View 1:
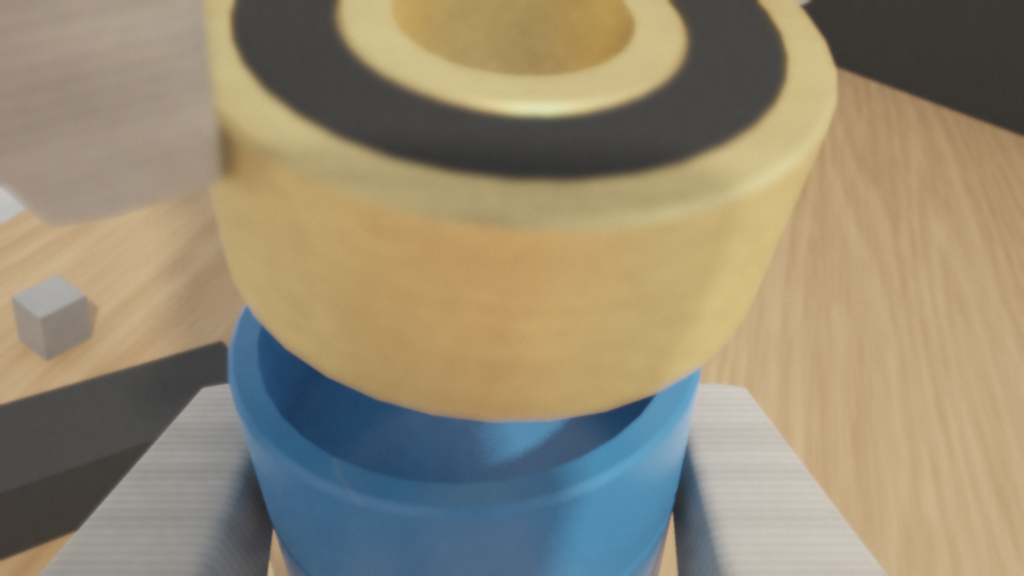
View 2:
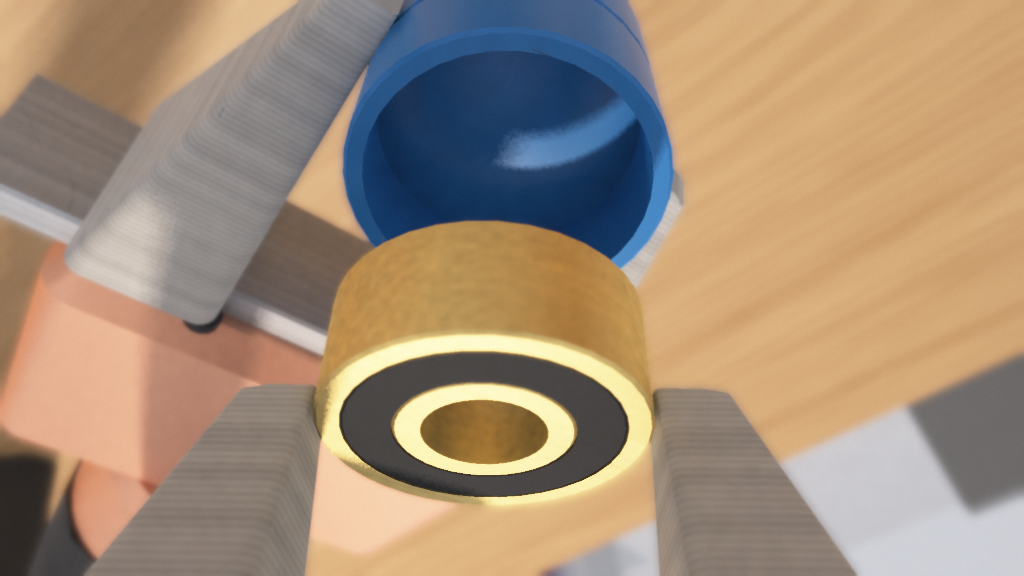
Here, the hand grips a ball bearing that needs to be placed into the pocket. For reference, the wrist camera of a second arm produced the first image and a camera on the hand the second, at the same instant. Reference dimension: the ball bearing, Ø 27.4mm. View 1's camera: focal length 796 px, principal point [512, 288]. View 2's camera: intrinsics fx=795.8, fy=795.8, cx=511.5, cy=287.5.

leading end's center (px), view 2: [488, 329]

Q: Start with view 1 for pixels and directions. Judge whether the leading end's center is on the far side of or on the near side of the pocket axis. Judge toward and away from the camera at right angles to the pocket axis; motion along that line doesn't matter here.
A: near side
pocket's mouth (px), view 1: [467, 317]

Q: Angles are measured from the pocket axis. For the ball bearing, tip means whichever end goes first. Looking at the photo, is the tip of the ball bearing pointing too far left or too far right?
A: It's pointing too far left.
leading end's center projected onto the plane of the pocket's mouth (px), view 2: [492, 238]
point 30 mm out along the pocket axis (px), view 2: [501, 438]

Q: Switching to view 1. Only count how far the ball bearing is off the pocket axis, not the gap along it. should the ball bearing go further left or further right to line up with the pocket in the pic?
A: further left

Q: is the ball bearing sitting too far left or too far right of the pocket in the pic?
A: too far right
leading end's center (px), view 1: [497, 202]

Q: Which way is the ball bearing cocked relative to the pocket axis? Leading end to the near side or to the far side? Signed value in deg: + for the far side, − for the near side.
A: 7

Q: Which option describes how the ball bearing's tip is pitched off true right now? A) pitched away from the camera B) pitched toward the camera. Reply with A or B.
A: A
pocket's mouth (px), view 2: [507, 187]
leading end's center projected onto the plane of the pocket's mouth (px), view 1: [499, 380]
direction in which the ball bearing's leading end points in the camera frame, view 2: [0.01, -0.77, 0.64]
